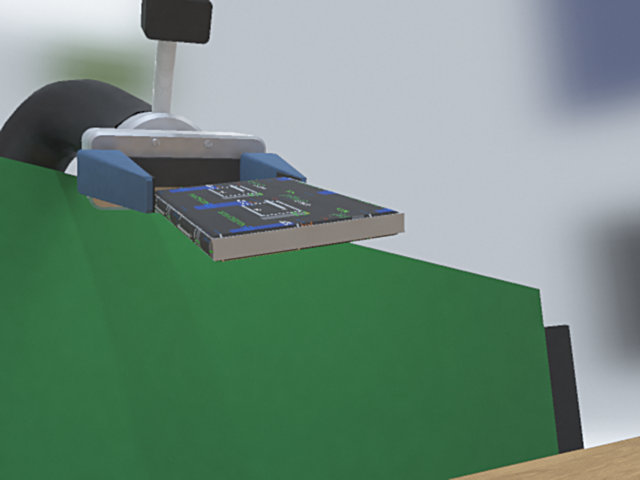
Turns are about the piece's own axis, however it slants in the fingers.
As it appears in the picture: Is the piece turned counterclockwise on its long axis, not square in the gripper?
yes
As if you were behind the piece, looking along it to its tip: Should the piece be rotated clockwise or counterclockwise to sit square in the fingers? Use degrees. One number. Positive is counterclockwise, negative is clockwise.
+6
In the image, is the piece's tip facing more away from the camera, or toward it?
toward
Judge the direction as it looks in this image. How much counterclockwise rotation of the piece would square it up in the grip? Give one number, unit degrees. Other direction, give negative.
-6
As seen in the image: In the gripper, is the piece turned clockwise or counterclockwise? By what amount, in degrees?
counterclockwise, 6°
